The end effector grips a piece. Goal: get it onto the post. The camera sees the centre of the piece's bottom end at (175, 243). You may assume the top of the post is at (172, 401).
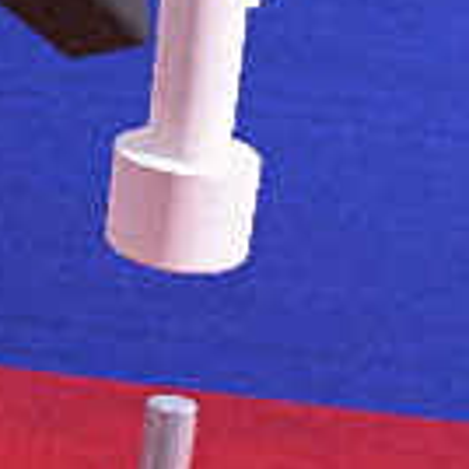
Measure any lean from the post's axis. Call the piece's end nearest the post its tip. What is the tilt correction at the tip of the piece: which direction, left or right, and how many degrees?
Right, 2°
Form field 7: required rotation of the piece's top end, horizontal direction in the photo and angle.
Left, 2°
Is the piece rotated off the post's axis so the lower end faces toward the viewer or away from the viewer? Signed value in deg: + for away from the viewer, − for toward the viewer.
15
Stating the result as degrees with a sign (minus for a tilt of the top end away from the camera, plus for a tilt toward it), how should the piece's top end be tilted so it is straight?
-15°
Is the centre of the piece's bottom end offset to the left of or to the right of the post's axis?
Left
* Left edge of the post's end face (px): (150, 398)
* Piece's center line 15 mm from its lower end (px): (190, 122)
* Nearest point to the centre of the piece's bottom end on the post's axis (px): (189, 243)
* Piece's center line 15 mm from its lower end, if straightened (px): (186, 116)
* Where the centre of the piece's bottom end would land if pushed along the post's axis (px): (159, 403)
